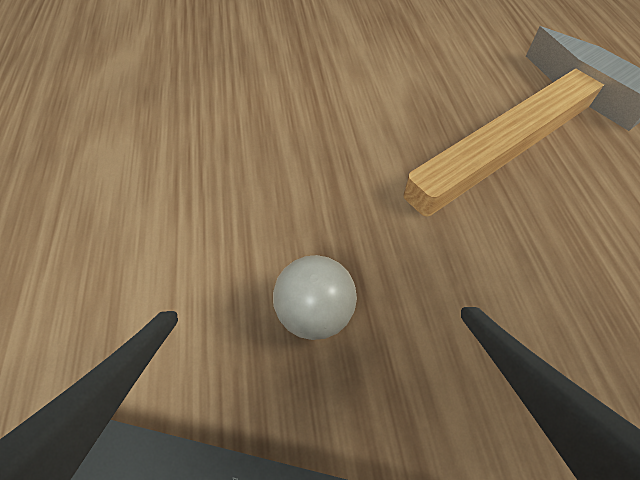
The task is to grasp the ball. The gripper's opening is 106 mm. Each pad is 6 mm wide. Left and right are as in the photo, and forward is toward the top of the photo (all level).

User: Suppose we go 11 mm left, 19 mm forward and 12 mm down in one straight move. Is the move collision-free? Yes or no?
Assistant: Yes
